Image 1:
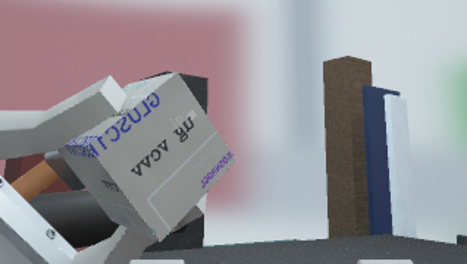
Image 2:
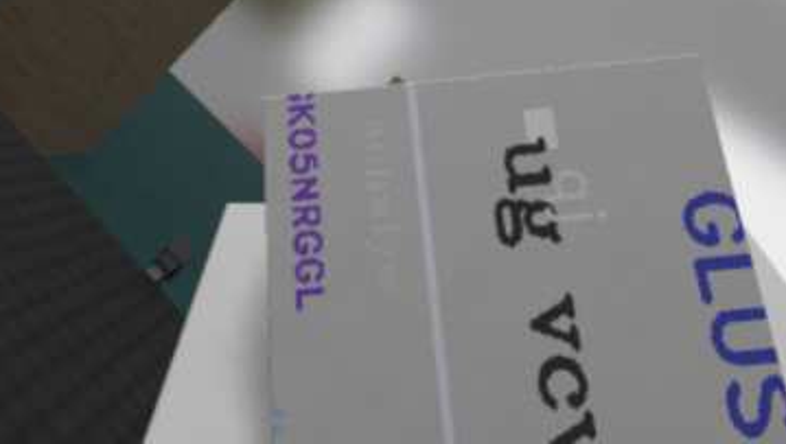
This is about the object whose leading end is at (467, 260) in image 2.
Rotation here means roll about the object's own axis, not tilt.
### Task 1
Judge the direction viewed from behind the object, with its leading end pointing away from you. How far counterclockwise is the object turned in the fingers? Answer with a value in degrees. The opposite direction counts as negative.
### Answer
5
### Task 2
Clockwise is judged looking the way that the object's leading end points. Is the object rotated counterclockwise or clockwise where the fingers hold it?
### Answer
counterclockwise
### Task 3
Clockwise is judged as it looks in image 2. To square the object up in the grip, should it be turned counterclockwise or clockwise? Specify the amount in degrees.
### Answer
5° clockwise
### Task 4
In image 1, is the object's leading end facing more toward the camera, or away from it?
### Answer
toward
